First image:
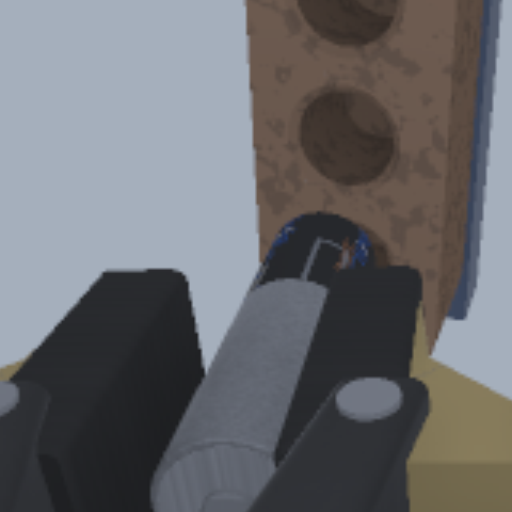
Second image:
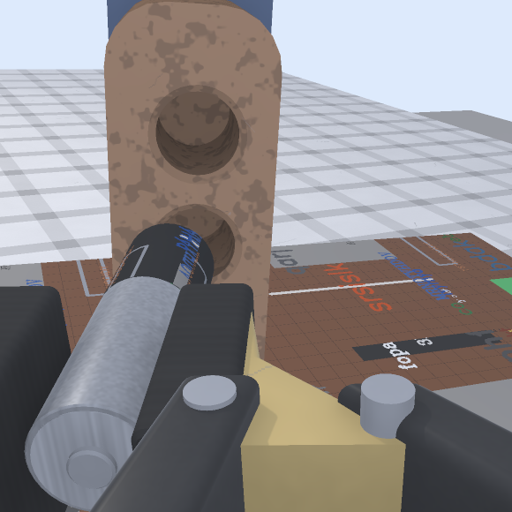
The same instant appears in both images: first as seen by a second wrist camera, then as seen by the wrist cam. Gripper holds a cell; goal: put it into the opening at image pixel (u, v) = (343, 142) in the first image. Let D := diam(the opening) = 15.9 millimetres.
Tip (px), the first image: [324, 259]
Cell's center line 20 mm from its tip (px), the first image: [297, 332]
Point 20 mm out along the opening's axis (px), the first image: [301, 188]
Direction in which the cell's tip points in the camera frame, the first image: [0.02, -0.47, 0.88]
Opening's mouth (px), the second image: [196, 248]
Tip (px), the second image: [171, 263]
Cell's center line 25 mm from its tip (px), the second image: [141, 339]
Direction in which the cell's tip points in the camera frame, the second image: [0.02, -0.47, 0.88]
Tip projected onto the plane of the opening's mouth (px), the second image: [171, 212]
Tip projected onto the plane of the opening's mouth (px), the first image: [373, 189]

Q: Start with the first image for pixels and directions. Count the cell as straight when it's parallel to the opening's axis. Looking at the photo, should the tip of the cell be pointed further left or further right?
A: It should be pointed further right.

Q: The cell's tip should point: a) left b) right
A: b

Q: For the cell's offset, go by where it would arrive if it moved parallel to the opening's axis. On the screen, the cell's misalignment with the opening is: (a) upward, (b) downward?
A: (b) downward

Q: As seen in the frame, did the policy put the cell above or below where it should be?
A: Below

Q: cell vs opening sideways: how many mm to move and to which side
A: 5 mm, left

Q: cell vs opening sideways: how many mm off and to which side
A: 5 mm, right

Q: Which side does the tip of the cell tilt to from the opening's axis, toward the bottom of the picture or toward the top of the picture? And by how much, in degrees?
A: 1 degree down

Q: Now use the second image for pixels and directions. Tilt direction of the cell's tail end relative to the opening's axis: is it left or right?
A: Left

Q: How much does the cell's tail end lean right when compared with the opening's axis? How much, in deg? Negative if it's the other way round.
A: -9
